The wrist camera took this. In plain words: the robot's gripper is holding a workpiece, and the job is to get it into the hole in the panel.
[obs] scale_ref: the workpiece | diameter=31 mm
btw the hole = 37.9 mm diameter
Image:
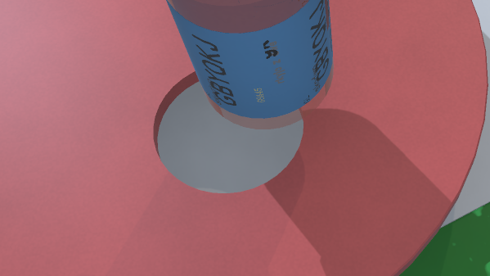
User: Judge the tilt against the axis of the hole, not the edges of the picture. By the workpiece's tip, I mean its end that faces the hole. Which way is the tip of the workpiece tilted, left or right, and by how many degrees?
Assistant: Right, 3 degrees

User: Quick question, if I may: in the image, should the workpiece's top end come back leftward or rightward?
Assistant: It should come back 3° rightward.

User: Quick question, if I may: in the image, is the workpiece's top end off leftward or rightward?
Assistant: It is off 3° leftward.

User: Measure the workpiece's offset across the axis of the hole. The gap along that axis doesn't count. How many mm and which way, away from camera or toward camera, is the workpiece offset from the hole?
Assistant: 2.5 mm away from the camera.

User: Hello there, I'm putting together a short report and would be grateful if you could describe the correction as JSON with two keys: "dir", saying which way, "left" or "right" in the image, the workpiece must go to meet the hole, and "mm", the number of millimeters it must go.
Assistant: {"dir": "left", "mm": 12.0}

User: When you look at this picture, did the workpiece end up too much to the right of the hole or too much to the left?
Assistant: right

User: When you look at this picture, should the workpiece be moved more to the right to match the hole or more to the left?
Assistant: left

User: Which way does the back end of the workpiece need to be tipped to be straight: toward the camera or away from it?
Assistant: The back end needs to be tipped away from the camera.

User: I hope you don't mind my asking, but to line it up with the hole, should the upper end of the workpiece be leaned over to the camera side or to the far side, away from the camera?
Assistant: Far side
